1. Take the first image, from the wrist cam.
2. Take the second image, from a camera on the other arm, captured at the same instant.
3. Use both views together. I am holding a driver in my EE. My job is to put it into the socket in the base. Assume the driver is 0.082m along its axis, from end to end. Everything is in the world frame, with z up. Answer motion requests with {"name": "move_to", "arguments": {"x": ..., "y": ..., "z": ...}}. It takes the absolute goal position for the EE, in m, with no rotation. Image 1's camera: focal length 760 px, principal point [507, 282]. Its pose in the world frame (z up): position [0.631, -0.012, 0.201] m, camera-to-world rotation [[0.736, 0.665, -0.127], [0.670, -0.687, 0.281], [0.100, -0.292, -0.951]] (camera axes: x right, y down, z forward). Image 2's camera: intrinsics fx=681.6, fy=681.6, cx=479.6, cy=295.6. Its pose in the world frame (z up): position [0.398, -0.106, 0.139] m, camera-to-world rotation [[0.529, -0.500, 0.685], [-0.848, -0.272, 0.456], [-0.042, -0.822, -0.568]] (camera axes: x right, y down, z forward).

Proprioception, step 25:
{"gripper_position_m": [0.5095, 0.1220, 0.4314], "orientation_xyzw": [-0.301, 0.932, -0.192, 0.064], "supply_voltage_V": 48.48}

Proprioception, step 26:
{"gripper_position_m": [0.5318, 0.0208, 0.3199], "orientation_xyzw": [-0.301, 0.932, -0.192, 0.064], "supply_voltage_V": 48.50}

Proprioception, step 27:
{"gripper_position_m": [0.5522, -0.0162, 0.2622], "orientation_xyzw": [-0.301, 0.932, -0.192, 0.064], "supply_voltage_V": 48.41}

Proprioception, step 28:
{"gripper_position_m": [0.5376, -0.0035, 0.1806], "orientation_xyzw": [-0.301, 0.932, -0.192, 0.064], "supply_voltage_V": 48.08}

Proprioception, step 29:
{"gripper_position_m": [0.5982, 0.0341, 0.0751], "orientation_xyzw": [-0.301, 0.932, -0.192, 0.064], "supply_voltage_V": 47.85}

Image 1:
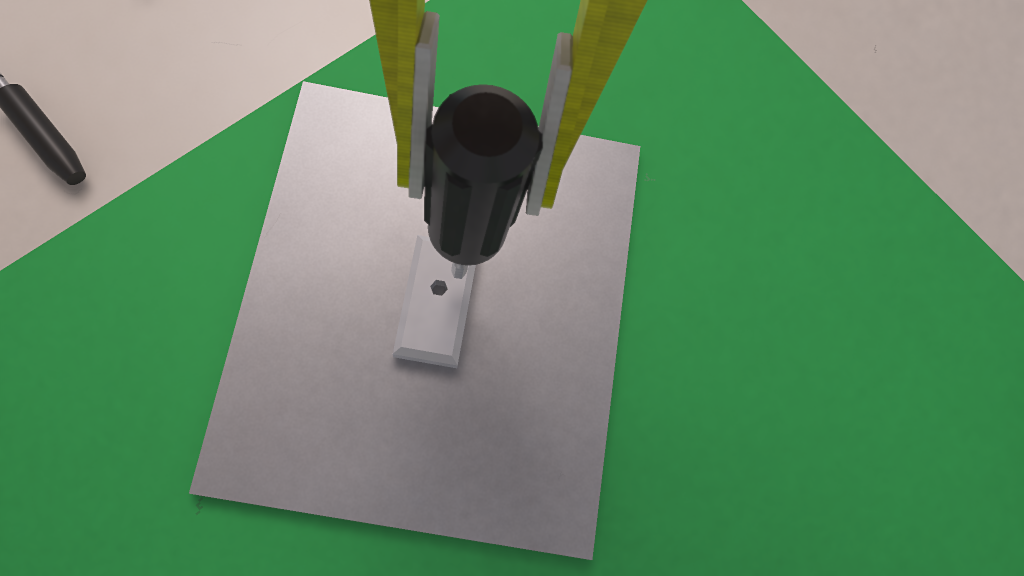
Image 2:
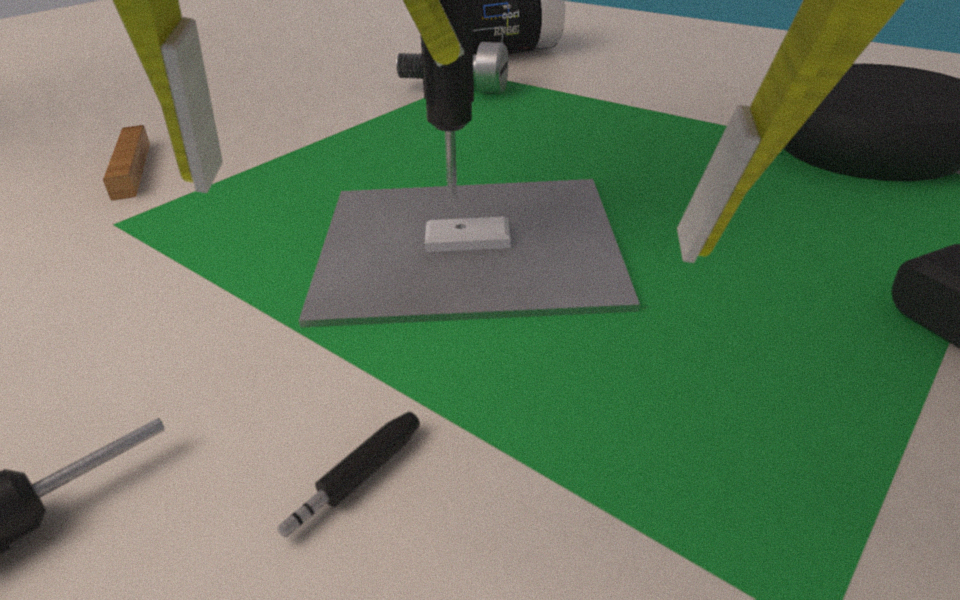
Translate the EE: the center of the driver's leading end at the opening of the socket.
{"name": "move_to", "arguments": {"x": 0.5960, "y": 0.0293, "z": 0.0677}}

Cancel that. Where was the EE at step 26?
[0.5318, 0.0208, 0.3199]
